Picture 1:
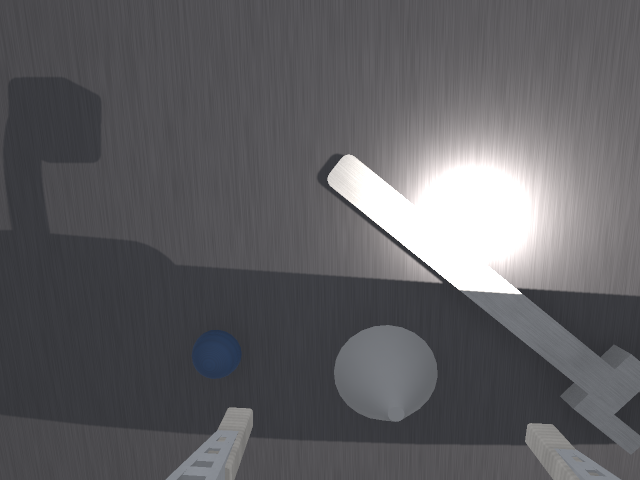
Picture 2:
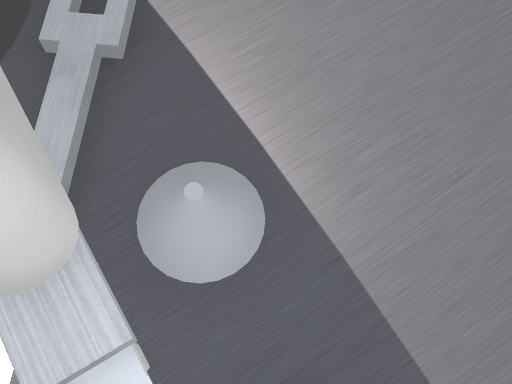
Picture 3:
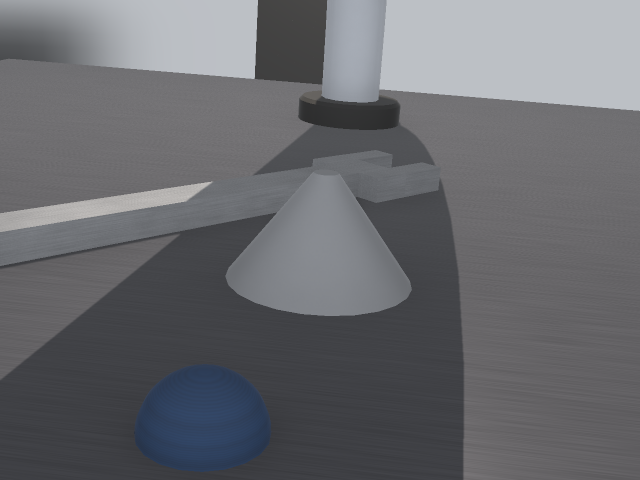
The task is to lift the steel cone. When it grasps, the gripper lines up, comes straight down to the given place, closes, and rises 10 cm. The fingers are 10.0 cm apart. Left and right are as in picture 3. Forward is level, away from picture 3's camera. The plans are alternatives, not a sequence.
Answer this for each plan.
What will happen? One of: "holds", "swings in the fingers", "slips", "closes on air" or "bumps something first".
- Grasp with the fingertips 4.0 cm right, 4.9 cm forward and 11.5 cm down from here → bumps something first
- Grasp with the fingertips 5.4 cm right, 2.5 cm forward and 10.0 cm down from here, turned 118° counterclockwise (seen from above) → slips
